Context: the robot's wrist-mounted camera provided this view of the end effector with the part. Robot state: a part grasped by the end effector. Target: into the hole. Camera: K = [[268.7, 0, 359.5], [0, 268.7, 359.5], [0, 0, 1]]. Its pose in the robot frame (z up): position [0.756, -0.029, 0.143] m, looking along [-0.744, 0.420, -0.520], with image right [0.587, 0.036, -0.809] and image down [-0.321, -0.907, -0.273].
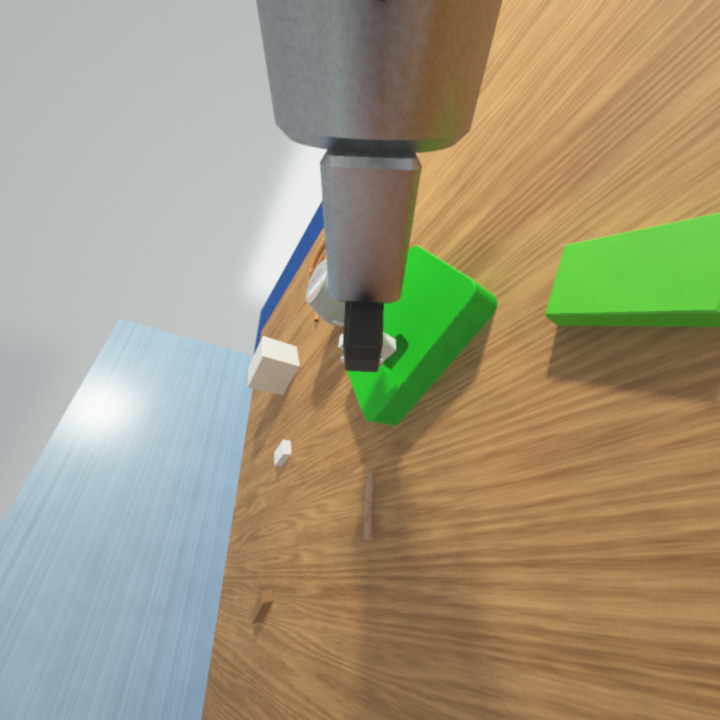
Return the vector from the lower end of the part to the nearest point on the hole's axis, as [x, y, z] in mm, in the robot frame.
[-6.8, 6.4, 0.0]
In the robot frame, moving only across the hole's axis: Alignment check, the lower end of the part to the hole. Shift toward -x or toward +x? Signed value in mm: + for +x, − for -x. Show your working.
Move toward the bottom of the picture ≈ -1.6 mm, along [-0.55, -0.83, 0.00]
Move away from the viewer ≈ 9.2 mm, along [-0.83, 0.55, 0.00]
x: -1.6 × -0.55 + 9.2 × -0.83 = -6.8 mm
Final answer: -6.8
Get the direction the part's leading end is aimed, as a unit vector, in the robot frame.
[0.03, -0.18, -0.98]
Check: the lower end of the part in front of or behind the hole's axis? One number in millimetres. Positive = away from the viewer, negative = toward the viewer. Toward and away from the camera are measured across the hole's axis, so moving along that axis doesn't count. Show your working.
Leading end at [385, 353], hole at [393, 353]
Gap along the axis ≈ 12.0 mm
Pushed straight in, it lands at [401, 359]
Its miss has a component of 9.9 px toward the viewer
Scale that way ≈ 1.07 px/mm
Offset = 9.9 / 1.07 = 9.3 mm
Final answer: -9.3
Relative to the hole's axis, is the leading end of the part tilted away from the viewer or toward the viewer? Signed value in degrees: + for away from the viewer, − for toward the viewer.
-7
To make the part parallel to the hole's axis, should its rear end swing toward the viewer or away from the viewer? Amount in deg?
Toward, 7°
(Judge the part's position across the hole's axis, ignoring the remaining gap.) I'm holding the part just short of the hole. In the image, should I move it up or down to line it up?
up
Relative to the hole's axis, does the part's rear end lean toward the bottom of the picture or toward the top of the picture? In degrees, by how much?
Up, 8°
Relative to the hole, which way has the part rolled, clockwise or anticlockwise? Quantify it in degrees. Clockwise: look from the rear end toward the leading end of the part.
Clockwise, 18°
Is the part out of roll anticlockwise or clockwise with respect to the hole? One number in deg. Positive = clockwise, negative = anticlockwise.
18
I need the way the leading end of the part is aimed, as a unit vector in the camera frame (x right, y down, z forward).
[0.81, 0.42, 0.41]
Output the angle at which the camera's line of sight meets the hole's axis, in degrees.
52°
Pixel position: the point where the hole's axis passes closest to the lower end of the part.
[377, 347]
